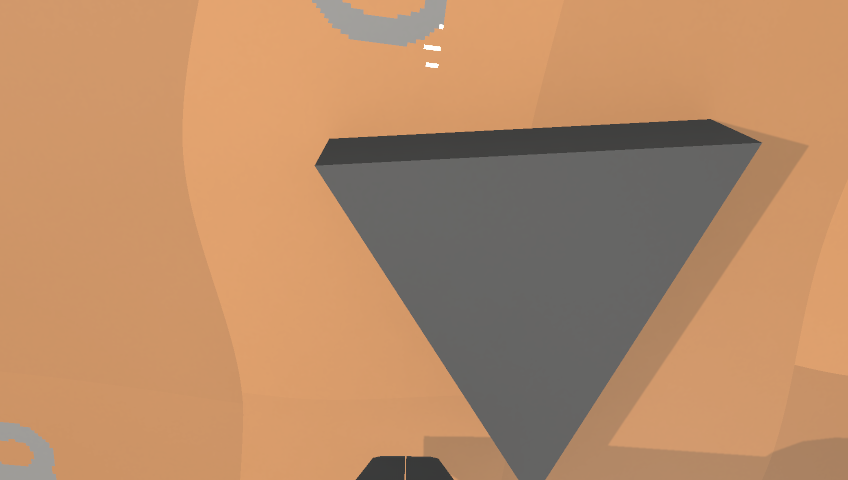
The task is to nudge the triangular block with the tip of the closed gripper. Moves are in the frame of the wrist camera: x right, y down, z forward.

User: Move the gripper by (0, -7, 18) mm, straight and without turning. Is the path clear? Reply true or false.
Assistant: false

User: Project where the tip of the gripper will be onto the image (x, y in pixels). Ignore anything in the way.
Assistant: (406, 392)

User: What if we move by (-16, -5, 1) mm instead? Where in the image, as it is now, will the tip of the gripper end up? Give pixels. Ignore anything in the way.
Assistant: (311, 433)
